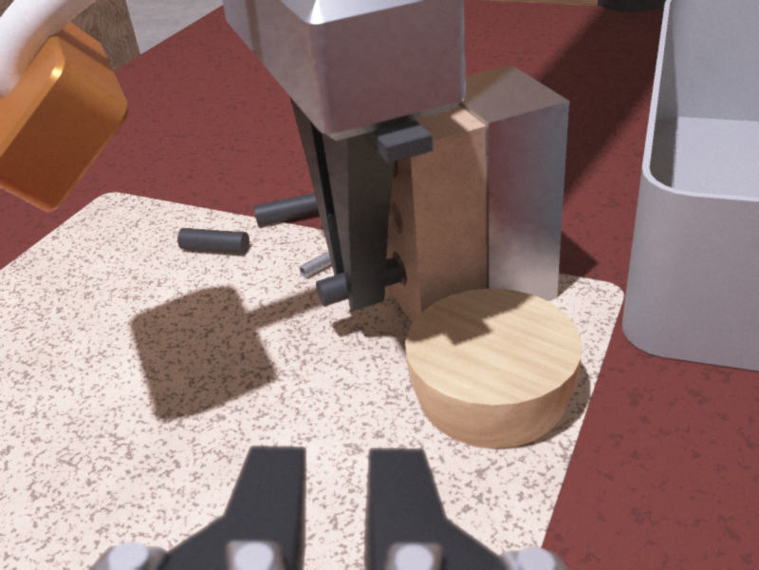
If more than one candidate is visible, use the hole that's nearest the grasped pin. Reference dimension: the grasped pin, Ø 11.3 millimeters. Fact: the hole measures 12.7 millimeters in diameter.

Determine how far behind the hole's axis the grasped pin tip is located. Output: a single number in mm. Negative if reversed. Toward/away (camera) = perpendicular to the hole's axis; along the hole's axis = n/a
0.5
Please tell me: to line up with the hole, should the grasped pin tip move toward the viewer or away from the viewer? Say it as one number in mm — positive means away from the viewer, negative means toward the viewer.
-0.5
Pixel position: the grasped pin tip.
(396, 269)
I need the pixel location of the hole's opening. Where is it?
(399, 268)
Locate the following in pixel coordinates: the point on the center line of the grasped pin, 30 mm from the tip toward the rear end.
(331, 290)
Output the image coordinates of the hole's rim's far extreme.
(395, 269)
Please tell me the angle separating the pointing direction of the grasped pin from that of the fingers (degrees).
90°
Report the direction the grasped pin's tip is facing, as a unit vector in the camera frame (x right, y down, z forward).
[0.92, -0.30, 0.26]
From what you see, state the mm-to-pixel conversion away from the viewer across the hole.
0.7
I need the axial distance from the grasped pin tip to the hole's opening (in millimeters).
1.1 mm
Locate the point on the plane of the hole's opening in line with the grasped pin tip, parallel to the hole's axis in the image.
(399, 268)
